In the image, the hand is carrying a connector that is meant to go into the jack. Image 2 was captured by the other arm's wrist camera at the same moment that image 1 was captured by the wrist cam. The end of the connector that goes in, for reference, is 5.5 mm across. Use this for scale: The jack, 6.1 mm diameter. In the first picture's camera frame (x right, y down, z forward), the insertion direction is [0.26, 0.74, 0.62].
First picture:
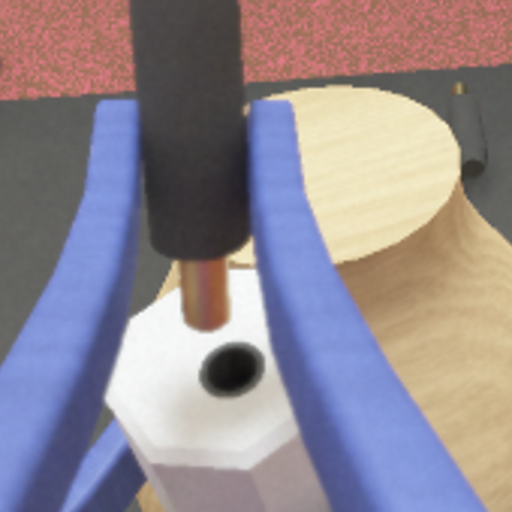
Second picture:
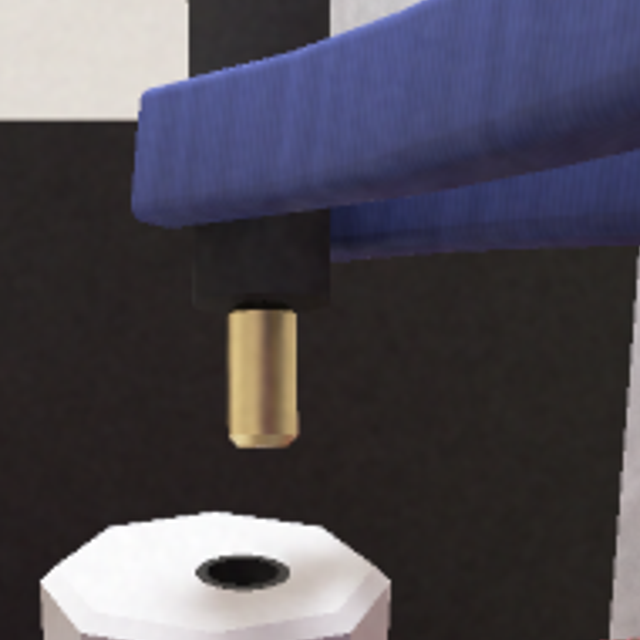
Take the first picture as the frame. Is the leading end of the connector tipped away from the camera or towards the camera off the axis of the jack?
Towards

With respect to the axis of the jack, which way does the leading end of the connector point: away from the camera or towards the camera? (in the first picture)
Towards

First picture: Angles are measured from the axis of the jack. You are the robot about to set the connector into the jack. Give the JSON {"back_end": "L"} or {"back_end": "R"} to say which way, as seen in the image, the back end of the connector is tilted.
{"back_end": "R"}

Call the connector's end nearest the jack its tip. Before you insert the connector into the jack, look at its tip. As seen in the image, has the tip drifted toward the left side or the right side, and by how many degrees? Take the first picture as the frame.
The left side, 16 degrees

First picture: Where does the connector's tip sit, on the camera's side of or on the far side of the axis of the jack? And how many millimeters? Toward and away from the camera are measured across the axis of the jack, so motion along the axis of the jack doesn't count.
Camera's side, 2 mm
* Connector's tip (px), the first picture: (207, 323)
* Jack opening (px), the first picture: (232, 369)
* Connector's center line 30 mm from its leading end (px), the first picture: (188, 67)
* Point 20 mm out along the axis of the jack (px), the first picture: (184, 256)
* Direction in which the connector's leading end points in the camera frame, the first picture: [0.06, 0.92, 0.40]
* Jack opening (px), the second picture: (242, 572)
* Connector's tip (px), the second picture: (262, 446)
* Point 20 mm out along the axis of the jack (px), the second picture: (245, 333)
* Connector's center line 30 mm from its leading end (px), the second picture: (259, 50)
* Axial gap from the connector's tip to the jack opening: 11 mm
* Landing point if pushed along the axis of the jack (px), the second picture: (260, 580)
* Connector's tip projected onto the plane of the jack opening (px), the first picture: (233, 385)
